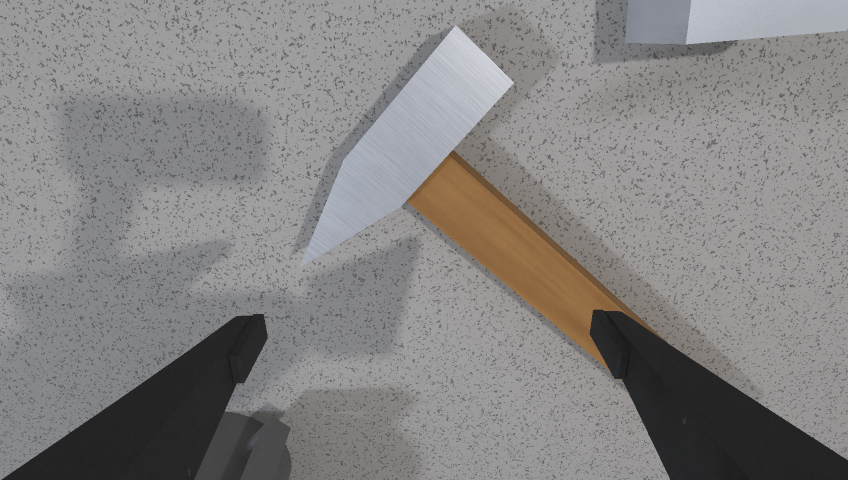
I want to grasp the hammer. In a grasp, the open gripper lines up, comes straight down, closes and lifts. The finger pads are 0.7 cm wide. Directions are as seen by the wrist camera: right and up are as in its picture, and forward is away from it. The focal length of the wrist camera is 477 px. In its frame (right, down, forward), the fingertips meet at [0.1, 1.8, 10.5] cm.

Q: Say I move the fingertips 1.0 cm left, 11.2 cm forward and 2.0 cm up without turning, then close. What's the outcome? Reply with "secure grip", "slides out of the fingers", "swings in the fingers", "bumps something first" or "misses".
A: bumps something first
